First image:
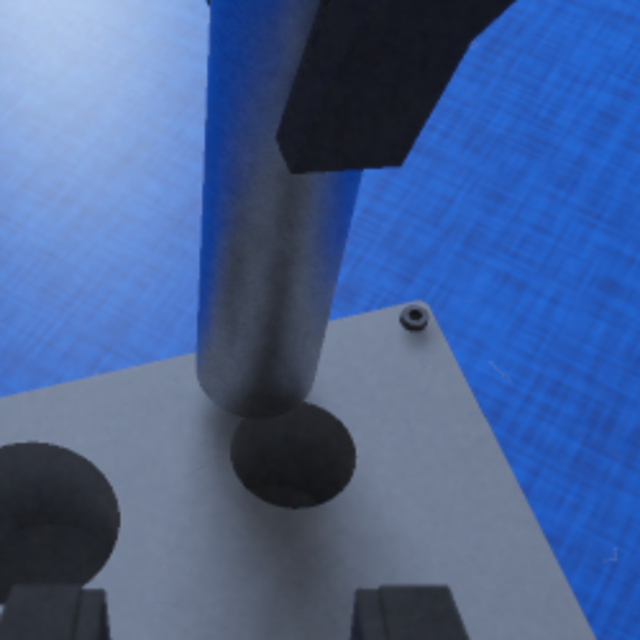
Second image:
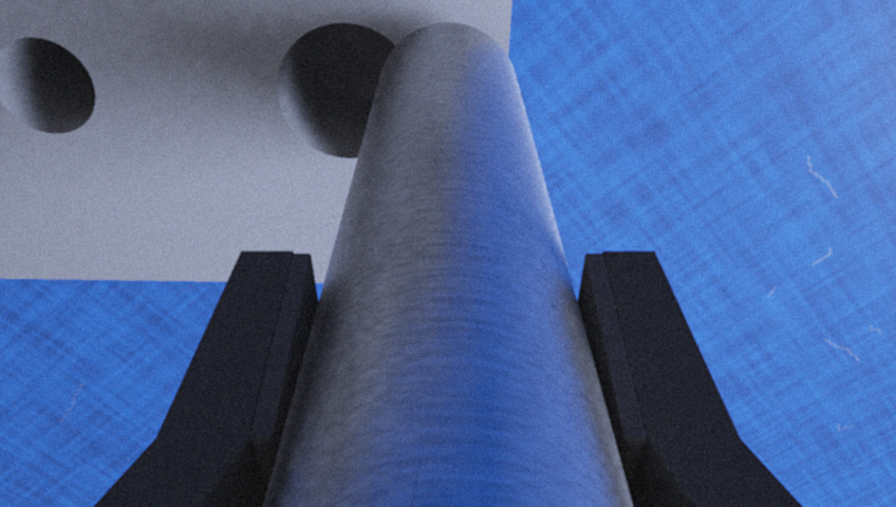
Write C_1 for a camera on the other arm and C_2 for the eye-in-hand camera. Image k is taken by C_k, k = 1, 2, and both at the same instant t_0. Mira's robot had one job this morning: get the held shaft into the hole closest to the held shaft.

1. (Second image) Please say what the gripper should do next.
Move the held shaft 20.3 mm to the left and 5.2 mm further from the camera. Then slide it straight in.
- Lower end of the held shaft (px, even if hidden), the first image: [255, 372]
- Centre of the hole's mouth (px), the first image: [293, 453]
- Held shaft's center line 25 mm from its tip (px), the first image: [264, 301]
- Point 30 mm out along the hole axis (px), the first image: [309, 373]
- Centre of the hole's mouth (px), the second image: [346, 93]
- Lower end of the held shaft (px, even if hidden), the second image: [448, 89]
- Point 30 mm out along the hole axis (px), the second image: [329, 148]
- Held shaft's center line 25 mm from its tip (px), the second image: [448, 134]
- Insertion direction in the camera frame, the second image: [-0.02, -0.50, 0.87]
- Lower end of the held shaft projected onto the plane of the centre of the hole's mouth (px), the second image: [447, 84]
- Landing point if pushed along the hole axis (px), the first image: [253, 382]
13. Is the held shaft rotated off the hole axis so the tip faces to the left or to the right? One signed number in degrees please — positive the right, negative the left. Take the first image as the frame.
-1
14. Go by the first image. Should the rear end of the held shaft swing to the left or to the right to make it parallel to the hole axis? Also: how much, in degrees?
1 degree left
